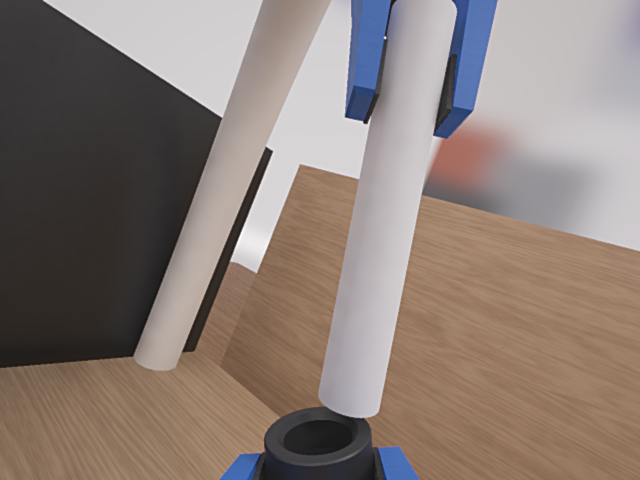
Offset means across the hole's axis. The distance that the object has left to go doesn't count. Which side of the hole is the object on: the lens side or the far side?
the far side
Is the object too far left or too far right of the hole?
right
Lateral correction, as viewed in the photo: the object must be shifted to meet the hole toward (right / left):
Left
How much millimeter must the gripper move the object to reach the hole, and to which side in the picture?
10 mm to the left
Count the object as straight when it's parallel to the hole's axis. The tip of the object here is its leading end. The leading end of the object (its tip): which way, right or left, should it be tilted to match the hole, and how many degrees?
Right, 15°
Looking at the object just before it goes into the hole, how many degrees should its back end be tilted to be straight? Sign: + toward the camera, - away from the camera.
-3°
